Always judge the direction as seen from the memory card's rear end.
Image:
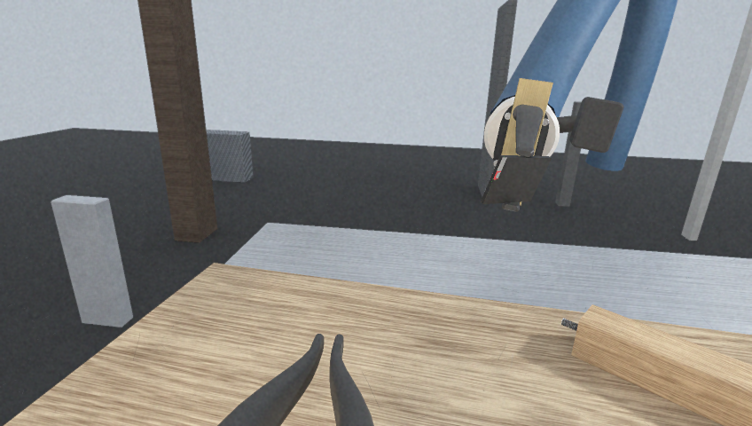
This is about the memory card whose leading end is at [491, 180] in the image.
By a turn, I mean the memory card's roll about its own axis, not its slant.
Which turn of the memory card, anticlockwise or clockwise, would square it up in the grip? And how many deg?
Clockwise, 11 deg
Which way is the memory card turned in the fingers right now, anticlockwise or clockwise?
Anticlockwise
